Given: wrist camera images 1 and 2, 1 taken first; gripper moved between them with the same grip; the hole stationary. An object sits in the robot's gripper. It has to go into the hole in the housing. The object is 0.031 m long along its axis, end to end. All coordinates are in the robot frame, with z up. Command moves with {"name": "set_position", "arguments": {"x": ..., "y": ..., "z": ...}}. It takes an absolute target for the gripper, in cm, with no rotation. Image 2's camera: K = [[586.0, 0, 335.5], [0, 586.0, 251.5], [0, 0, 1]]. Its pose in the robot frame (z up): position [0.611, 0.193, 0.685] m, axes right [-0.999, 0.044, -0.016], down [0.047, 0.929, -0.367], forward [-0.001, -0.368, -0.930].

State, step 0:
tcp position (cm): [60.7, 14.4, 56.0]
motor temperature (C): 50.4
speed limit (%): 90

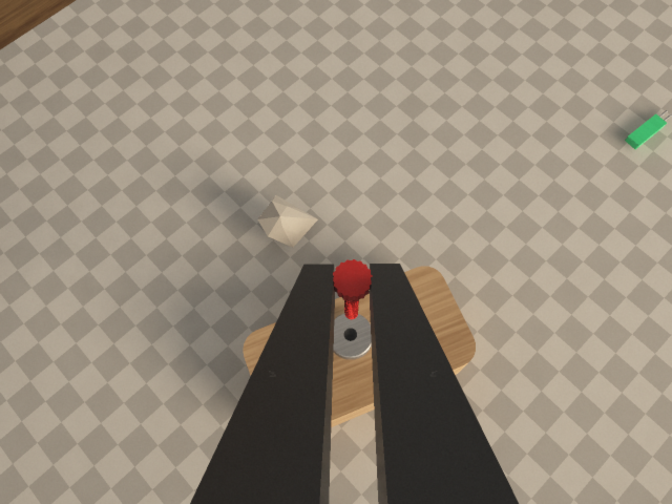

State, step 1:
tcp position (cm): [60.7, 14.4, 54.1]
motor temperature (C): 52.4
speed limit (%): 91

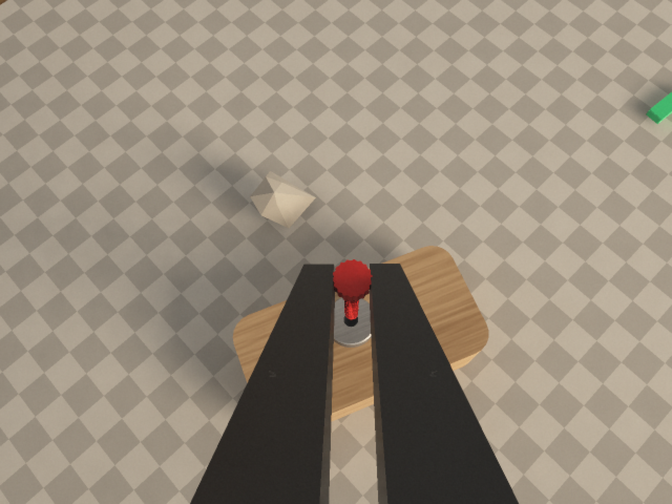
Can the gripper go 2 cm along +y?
{"name": "set_position", "arguments": {"x": 60.7, "y": 16.4, "z": 54.1}}
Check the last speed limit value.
91%
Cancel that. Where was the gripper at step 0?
[60.7, 14.4, 56.0]
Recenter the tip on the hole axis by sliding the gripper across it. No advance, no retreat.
{"name": "set_position", "arguments": {"x": 60.7, "y": 14.3, "z": 54.1}}
